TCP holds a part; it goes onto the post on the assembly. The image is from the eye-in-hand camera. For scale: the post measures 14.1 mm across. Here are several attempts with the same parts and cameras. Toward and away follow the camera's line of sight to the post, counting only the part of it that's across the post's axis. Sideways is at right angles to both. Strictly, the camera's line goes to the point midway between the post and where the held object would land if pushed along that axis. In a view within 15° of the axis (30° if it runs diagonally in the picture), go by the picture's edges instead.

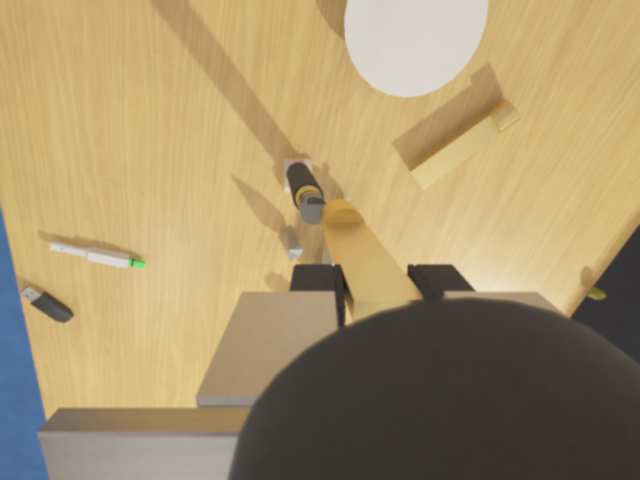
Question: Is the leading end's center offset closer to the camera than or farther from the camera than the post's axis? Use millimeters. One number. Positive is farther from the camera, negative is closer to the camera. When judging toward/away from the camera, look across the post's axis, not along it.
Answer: 6

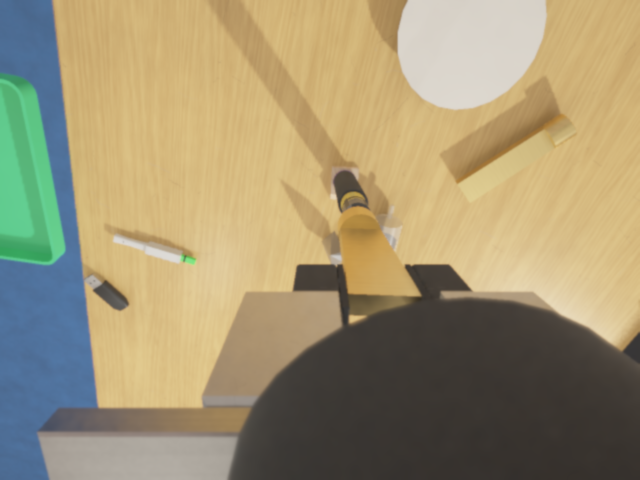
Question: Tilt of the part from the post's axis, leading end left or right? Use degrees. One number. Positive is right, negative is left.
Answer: 0
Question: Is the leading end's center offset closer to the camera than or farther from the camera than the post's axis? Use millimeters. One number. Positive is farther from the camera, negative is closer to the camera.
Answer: 1

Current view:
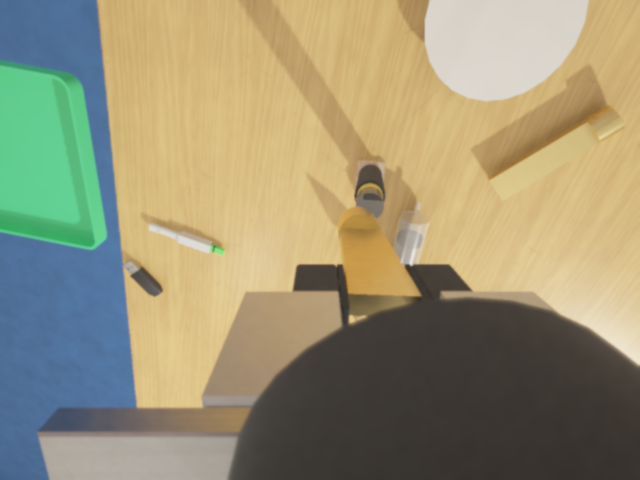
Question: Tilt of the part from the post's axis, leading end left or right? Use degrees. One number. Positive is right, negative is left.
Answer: -7
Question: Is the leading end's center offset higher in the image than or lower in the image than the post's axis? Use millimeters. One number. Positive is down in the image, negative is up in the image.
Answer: 7

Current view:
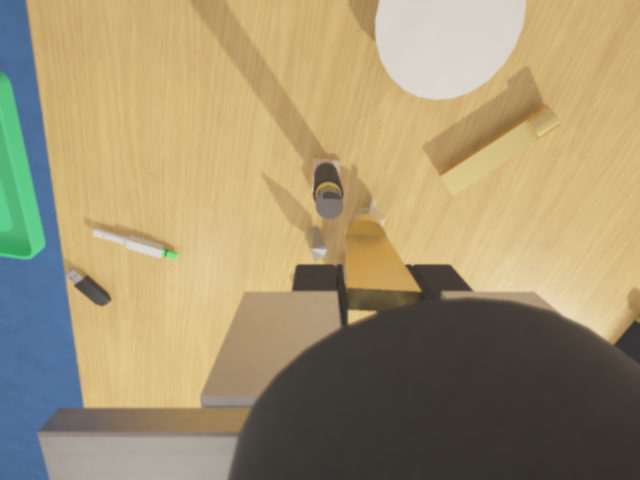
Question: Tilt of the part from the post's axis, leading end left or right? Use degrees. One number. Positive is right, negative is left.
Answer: 2
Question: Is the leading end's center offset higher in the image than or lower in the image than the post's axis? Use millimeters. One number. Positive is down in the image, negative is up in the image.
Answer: 11

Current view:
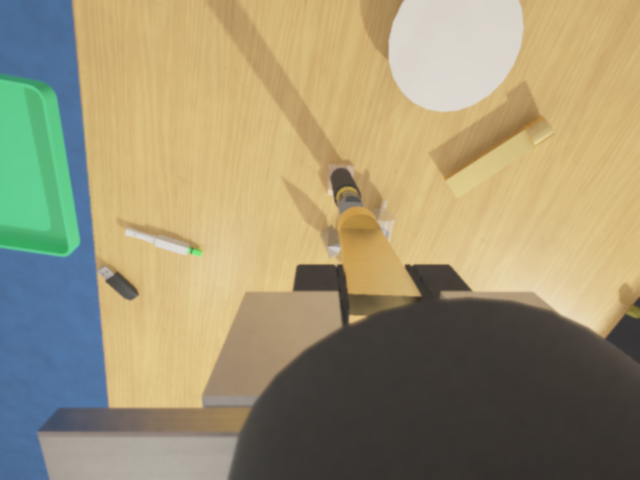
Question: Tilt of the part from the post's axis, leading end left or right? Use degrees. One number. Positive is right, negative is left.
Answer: 0
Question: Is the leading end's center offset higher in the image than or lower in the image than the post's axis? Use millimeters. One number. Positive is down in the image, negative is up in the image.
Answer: 0
